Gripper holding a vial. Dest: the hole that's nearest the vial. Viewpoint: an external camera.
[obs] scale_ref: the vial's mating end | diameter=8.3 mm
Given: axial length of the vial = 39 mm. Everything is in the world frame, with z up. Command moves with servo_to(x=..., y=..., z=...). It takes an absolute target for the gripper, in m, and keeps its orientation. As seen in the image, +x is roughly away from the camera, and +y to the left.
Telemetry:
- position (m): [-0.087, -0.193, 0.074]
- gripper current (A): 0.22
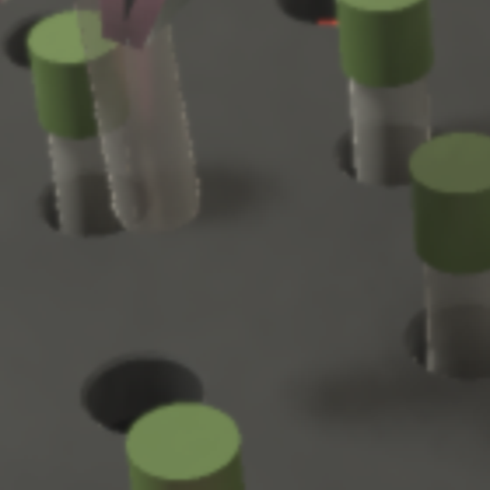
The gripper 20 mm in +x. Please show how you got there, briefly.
Now at [-0.087, -0.193, 0.074]
Move by [0.020, 0.000, 0.000]
x: -0.087 + 0.020 = -0.067
y: -0.193 + 0.000 = -0.193
z: 0.074 + 0.000 = 0.074
Final answer: servo_to(x=-0.067, y=-0.193, z=0.074)
